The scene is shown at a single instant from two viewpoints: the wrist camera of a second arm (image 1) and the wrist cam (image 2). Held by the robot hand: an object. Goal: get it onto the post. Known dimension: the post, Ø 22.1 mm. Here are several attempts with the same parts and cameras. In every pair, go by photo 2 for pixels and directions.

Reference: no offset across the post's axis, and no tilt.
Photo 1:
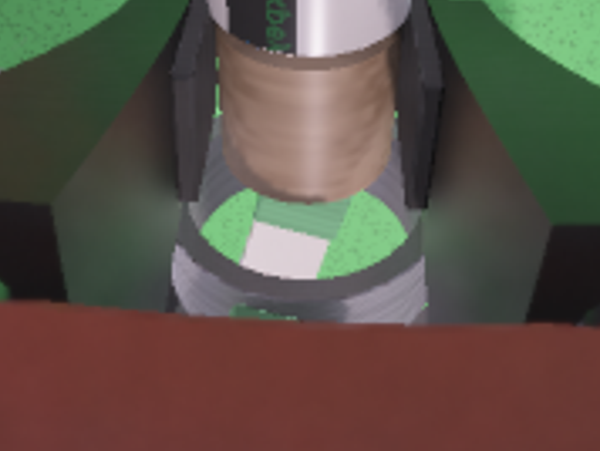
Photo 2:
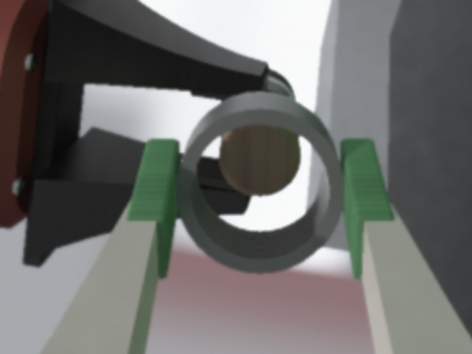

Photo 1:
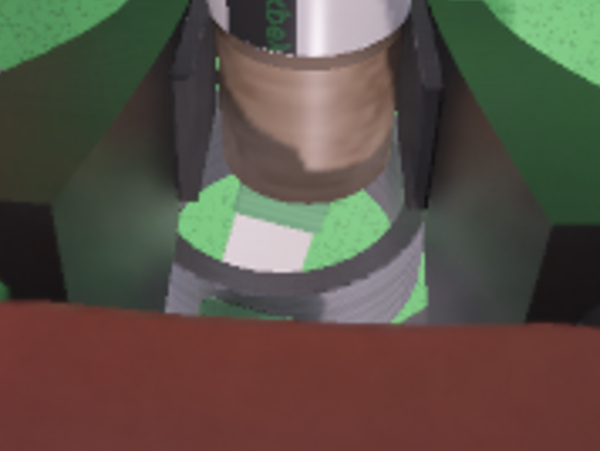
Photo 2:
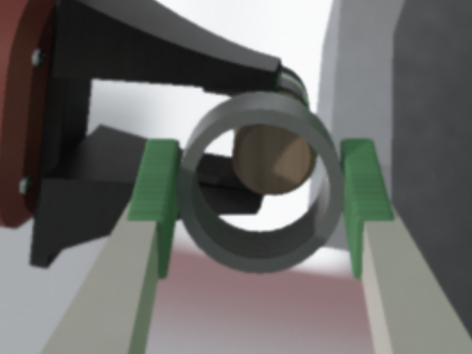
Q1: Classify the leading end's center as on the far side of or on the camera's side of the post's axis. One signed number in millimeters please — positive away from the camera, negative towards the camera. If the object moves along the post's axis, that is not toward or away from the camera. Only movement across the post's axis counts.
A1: 2.5

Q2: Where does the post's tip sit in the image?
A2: [274, 157]

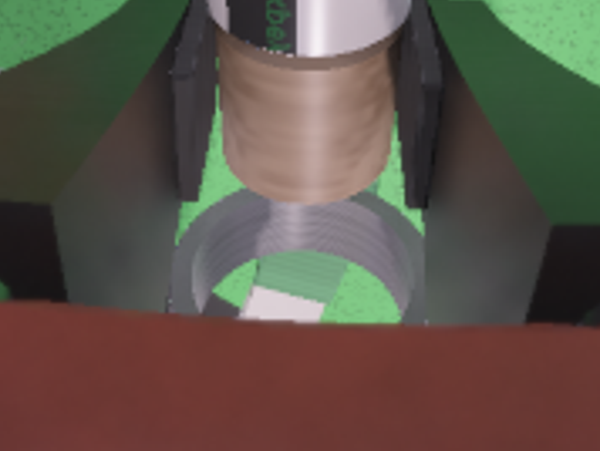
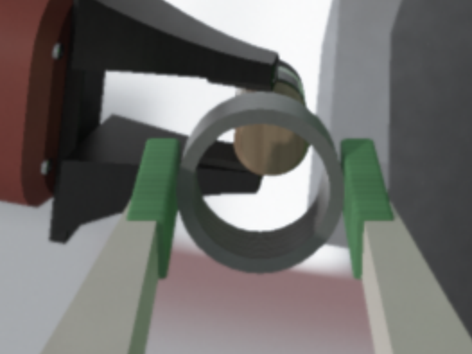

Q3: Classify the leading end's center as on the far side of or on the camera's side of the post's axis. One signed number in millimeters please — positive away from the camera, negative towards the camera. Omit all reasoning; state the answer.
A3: -0.4

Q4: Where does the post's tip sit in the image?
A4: [272, 141]

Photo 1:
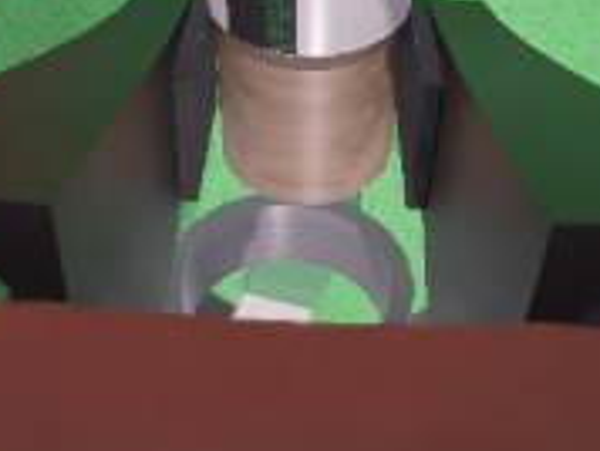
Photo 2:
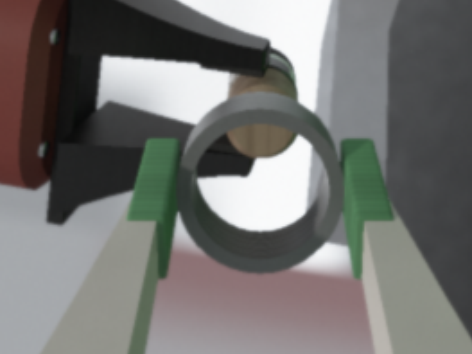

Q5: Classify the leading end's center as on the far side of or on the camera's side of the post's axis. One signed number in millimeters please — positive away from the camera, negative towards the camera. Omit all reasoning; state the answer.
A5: 2.4

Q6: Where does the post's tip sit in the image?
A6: [263, 124]

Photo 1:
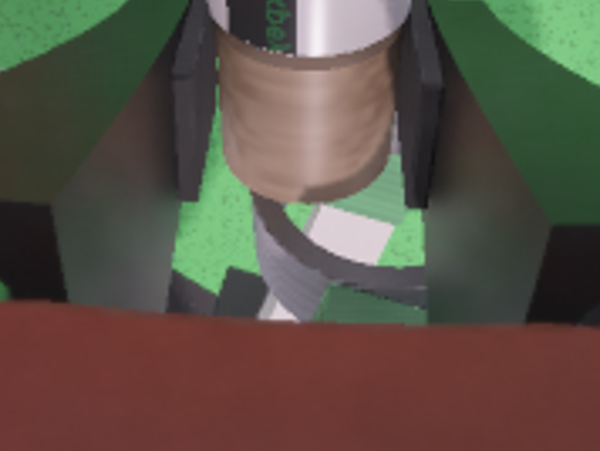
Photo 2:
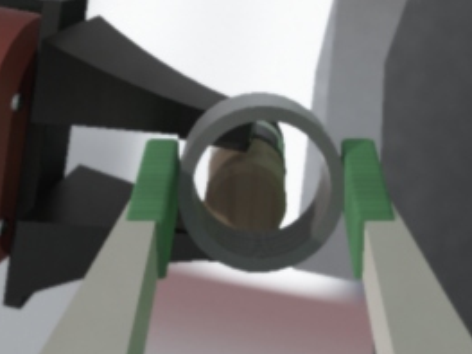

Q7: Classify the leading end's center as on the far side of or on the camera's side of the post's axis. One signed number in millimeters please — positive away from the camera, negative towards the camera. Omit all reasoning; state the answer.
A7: -11.7

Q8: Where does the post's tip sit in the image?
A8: [245, 206]

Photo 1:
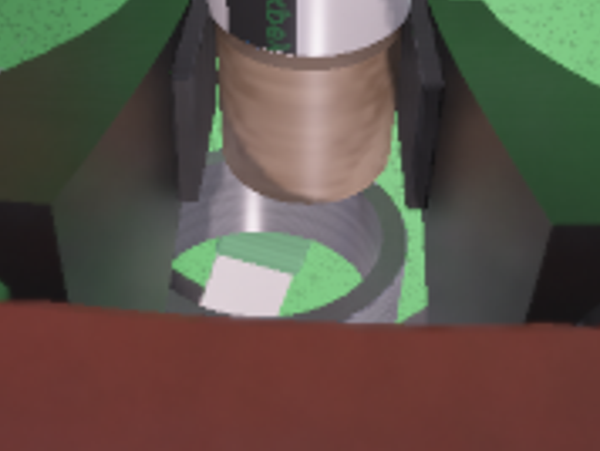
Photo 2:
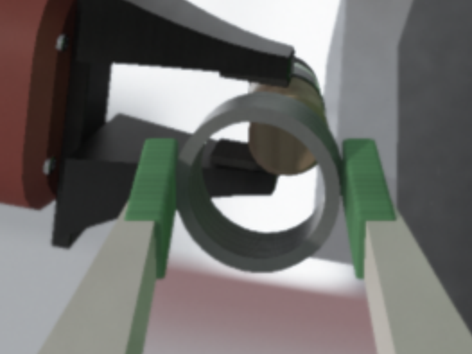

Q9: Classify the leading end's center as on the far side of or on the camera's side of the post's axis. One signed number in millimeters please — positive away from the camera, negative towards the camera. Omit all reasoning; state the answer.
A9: 4.6

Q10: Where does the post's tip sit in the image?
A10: [289, 138]
